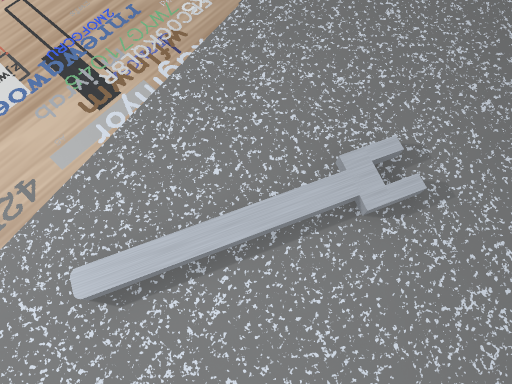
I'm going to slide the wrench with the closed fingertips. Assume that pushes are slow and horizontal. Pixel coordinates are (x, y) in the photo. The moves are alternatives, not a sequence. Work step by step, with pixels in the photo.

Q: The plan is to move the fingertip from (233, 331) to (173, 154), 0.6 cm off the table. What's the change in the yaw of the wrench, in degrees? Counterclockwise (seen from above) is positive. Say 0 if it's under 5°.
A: Center of mass: (268, 215)
Looking along the push, its line passes 4.0 cm left of the center of mass.
Pushing on the left turns it clockwise.
Answer: -40

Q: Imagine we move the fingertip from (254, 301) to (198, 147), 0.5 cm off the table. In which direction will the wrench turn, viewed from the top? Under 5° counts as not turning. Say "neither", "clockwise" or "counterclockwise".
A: Center of mass: (268, 215)
Looking along the push, its line passes 2.4 cm left of the center of mass.
Pushing on the left turns it clockwise.
Answer: clockwise

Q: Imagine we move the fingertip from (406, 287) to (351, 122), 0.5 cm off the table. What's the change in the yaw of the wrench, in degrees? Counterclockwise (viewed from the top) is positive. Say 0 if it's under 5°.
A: Center of mass: (268, 215)
Looking along the push, its line passes 6.5 cm right of the center of mass.
Pushing on the right turns it counterclockwise.
Answer: 31

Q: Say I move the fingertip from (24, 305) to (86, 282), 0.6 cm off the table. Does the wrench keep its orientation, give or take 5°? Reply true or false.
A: Center of mass: (268, 215)
The line of the push goes through the center of mass.
That leaves almost no lever to turn it.
Answer: true
